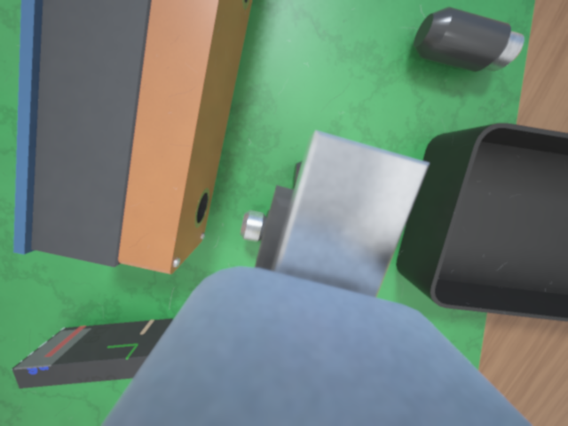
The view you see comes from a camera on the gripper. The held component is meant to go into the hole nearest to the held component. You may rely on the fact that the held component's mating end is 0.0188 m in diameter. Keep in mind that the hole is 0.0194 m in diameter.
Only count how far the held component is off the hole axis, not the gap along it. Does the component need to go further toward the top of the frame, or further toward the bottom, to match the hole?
Further toward the top
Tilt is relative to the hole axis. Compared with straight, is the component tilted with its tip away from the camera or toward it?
It's tilted with its tip toward the camera.
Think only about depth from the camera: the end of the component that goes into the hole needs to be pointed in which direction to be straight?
Away from the camera
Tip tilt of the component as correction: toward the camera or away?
As correction, the tip should be tilted 3° away from the camera.
